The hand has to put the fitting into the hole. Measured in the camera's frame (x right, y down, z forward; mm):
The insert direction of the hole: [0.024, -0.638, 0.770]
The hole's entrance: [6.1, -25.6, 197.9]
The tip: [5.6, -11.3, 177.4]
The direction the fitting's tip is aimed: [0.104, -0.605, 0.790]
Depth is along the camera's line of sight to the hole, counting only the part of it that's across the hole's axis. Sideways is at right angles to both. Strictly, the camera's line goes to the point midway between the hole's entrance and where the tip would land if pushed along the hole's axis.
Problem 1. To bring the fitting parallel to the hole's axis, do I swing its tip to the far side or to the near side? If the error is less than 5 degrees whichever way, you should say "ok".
ok
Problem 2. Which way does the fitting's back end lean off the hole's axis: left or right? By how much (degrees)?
5 degrees left
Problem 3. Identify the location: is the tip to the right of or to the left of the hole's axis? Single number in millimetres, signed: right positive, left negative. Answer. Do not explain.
0.2
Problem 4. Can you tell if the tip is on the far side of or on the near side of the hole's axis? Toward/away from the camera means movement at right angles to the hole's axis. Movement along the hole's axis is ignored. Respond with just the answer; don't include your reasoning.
near side
